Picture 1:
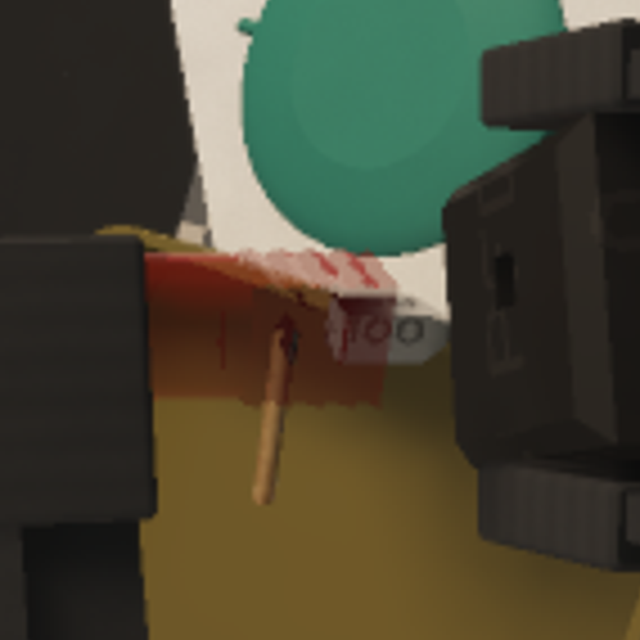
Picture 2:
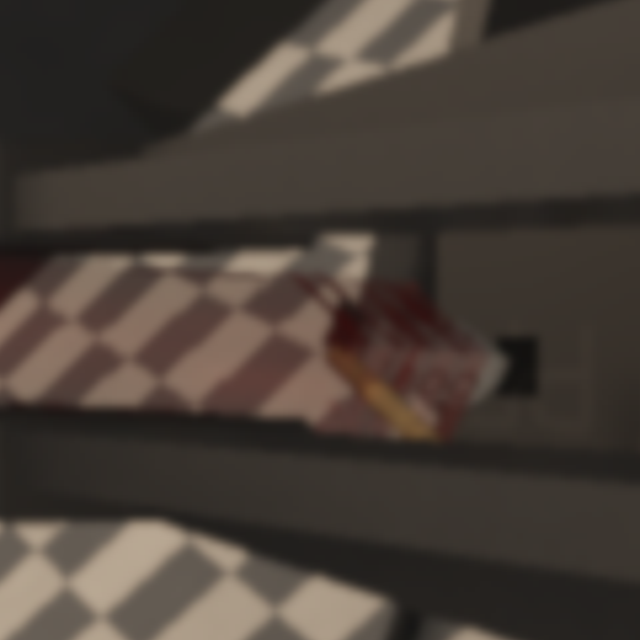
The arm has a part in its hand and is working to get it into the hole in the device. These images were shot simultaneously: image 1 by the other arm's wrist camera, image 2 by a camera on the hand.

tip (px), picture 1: (444, 329)
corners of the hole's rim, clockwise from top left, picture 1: (492, 257), (512, 248), (515, 304), (496, 311)
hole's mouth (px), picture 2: (516, 366)
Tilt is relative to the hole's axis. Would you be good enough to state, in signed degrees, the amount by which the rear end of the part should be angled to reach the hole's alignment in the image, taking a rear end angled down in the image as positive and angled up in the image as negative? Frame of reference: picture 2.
+2°
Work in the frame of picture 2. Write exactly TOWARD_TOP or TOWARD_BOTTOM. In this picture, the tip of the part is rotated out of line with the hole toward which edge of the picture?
TOWARD_BOTTOM
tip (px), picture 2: (494, 365)
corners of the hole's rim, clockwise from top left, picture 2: (494, 336), (539, 337), (538, 397), (493, 395)
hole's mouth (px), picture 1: (504, 280)
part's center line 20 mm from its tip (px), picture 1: (176, 326)
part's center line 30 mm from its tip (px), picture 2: (86, 334)
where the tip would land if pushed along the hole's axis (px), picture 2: (555, 367)
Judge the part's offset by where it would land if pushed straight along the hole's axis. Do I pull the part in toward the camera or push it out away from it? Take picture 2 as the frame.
Push it out away from the camera, 3.5 mm.
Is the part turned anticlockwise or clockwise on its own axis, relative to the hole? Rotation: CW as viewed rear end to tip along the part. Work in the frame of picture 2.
clockwise
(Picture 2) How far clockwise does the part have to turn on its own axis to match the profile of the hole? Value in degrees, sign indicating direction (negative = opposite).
-31
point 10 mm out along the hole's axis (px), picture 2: (389, 362)
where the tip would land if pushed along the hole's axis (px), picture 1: (507, 328)
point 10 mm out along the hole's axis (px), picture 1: (371, 282)
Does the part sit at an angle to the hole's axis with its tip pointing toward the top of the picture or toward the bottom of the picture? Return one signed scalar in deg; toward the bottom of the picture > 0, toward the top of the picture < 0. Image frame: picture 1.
1
